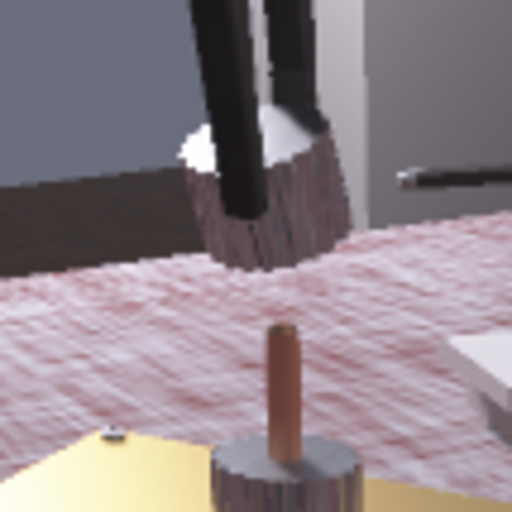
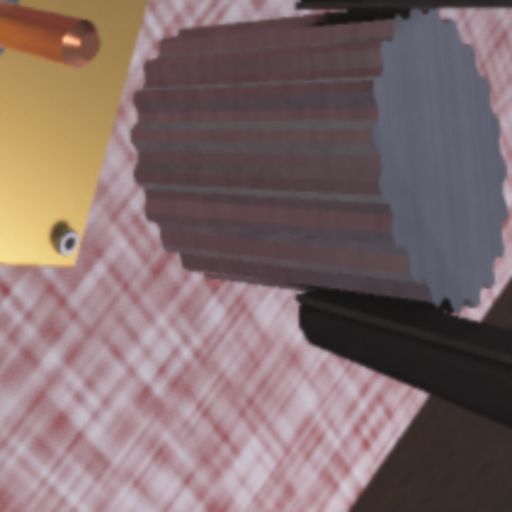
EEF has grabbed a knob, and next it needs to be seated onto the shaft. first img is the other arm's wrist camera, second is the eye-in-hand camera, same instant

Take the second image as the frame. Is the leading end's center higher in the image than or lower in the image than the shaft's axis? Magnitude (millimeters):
6.6 mm lower
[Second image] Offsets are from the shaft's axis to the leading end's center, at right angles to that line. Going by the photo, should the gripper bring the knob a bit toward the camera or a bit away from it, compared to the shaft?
A bit toward the camera, 4.1 mm.
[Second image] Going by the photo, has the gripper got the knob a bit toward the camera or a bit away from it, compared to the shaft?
A bit away from the camera, 4.1 mm.
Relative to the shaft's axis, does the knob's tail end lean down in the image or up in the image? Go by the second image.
up
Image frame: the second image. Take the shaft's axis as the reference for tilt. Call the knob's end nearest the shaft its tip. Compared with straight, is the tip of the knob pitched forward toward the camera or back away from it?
The tip is pitched forward toward the camera.
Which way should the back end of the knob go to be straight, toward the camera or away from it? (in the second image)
Toward the camera, by 2°.
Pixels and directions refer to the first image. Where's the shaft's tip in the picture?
(282, 323)
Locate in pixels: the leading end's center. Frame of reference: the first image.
(279, 235)
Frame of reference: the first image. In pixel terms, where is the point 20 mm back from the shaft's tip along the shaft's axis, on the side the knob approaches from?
(279, 198)
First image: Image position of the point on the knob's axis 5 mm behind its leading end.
(272, 208)
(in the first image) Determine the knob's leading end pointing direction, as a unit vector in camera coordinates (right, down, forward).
[0.32, 0.89, 0.34]
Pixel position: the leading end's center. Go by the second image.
(205, 150)
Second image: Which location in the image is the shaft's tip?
(89, 46)
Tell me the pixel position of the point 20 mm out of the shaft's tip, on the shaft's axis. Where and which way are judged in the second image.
(289, 97)
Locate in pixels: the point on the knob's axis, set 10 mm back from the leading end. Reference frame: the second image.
(329, 152)
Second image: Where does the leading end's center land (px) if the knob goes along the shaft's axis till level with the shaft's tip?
(95, 112)
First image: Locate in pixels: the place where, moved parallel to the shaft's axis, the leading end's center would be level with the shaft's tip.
(281, 310)
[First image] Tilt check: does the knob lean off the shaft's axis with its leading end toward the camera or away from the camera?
away
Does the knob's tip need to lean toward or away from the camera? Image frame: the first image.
It needs to lean toward the camera.
